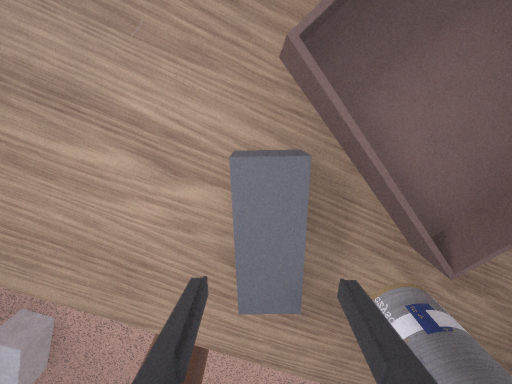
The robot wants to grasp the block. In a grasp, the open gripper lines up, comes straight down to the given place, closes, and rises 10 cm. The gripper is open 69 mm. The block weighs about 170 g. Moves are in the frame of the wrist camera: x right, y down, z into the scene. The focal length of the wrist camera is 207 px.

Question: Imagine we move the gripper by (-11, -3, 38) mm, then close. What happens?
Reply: The fingers miss it, and close on air.

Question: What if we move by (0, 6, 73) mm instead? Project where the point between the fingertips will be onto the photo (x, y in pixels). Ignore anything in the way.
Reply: (266, 255)

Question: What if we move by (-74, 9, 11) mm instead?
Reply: (145, 293)
